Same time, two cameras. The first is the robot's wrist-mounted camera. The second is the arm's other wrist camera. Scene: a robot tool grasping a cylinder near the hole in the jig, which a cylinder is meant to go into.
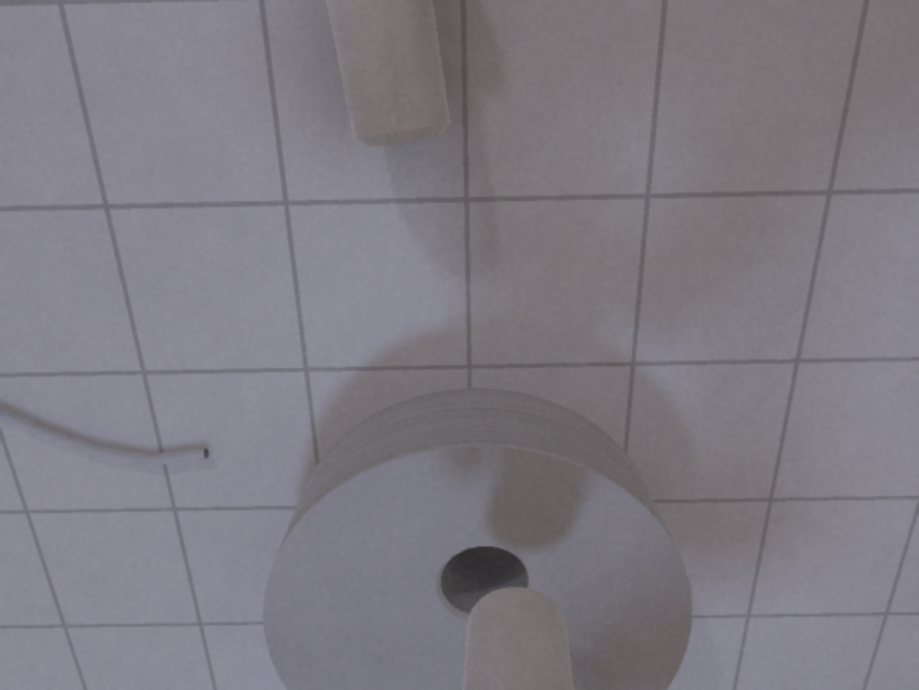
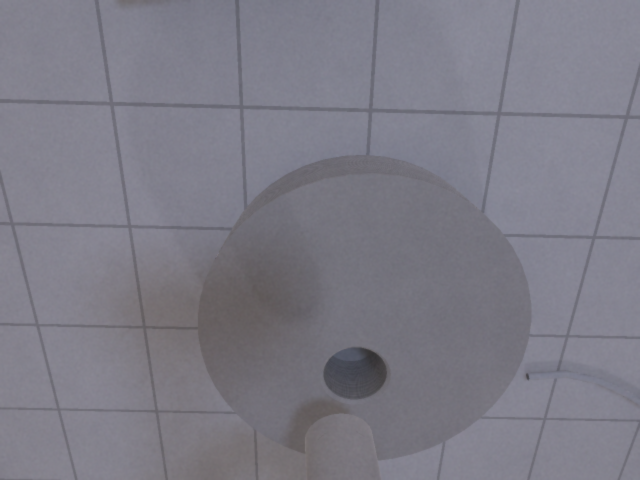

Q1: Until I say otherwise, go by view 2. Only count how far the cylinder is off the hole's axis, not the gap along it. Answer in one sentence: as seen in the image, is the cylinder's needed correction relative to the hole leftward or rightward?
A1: Its needed correction is rightward.

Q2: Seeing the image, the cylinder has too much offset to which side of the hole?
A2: The left

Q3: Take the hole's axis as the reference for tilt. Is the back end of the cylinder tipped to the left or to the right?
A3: right

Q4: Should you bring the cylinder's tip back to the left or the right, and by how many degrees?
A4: The right, 3°

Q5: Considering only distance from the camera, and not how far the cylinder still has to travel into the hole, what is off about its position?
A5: It is too far from the camera

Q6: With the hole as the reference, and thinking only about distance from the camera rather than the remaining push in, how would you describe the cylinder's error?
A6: Further from the camera than the target

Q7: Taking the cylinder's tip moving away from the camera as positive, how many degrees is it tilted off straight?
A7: -3°

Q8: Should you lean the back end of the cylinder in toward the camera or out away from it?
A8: toward

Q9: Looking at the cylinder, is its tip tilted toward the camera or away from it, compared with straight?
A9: toward
